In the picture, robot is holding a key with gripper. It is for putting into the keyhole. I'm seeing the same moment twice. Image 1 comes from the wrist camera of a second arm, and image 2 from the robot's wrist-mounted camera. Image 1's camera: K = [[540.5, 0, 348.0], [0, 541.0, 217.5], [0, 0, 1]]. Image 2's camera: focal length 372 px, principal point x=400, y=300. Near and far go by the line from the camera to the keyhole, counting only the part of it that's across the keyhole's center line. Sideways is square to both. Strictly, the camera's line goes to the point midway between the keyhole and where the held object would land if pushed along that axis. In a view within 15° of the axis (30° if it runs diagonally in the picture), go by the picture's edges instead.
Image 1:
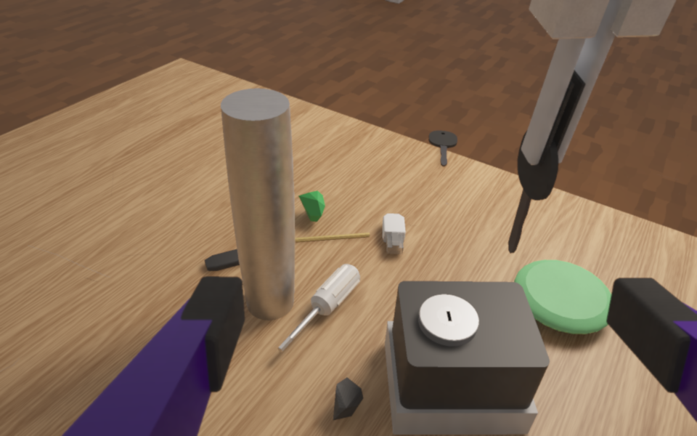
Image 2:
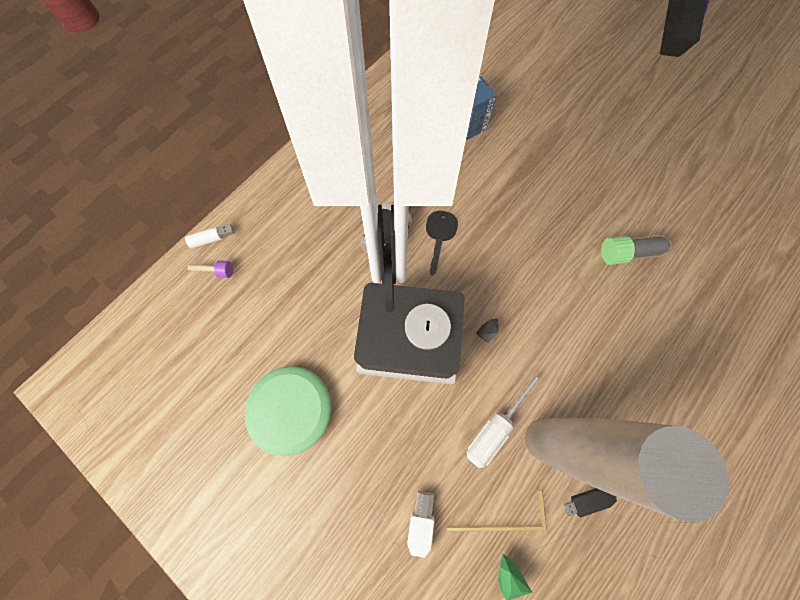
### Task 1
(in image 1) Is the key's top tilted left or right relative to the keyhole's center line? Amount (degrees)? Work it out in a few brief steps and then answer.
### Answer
Leading end at x=511, y=251
30 mm back along its center line: x=526, y=199
If it were straight, that would be at x=527, y=200
The difference has a component of 1.2 px left
At about 2.46 px/mm, that's 1.2 / 2.46 = 0.5 mm
Its top leans asin(0.5 / 30) = 1° that way, so its leading end points right
Answer: Left, 1°
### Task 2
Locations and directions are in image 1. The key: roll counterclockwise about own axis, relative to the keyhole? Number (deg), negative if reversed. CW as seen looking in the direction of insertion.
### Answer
7
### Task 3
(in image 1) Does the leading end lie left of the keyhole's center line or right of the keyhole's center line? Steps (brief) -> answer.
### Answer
Leading end at x=511, y=251, keyhole at x=449, y=316
Gap along the axis ≈ 44.5 mm
Pushed straight in, it lands at x=491, y=315
Its miss has a component of 40.4 px right
Scale that way ≈ 2.03 px/mm
Offset = 40.4 / 2.03 = 19.9 mm
Answer: Right
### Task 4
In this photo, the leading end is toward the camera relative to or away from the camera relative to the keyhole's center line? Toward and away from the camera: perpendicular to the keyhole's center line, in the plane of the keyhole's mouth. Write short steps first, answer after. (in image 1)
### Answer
Image 1: leading end at x=511, y=251, keyhole at x=449, y=316
Image 2: leading end at x=392, y=305, keyhole at x=427, y=325
Let g be the gap along the axis, d the offset away from image 1's camera, and s the offset to the right in image 1
s ≈ 19.9 mm
In image 1 it looks 35.6 mm out along the axis: 0.67 g + 0.74 d - 0.04 s = 35.6
In image 2 it looks 5.6 mm out along the axis: 0.22 g - 0.95 d + 0.22 s = 5.6
Solving: g = 44.4 mm, d = 9.0 mm
Answer: Away
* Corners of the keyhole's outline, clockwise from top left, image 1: x=445, y=311, x=450, y=311, x=452, y=321, x=448, y=321
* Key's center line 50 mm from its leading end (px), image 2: x=389, y=275
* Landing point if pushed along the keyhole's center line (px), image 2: x=394, y=322
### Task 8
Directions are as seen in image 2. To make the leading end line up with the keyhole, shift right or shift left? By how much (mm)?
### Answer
Right, 21.7 mm
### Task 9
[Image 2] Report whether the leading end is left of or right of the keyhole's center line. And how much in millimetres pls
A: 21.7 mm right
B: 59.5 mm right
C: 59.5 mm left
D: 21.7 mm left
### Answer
D
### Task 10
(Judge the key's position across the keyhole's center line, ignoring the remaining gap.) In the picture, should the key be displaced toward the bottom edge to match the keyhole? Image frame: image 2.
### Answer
Yes
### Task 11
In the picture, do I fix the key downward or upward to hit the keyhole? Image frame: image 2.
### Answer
Fix it downward in the picture.
